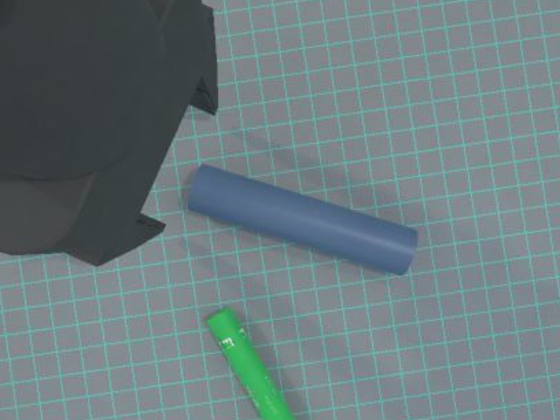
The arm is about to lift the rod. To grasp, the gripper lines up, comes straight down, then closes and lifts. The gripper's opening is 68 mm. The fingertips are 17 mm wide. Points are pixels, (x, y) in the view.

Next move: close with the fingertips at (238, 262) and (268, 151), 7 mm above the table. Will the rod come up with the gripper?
Yes
